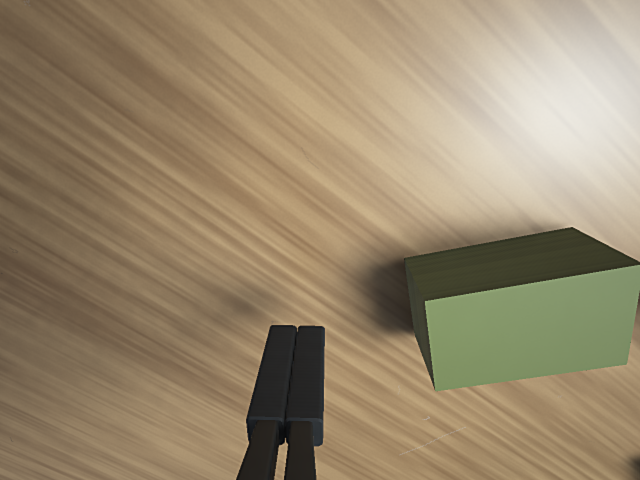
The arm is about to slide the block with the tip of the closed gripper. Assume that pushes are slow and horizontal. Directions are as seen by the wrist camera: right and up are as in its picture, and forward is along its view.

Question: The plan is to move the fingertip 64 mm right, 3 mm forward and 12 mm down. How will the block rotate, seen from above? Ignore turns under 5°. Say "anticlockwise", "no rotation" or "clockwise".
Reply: anticlockwise

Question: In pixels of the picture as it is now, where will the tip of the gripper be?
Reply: (461, 364)

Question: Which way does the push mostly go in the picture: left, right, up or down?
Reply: right

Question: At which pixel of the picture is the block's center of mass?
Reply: (505, 306)

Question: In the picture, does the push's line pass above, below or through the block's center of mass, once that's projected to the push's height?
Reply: Below it
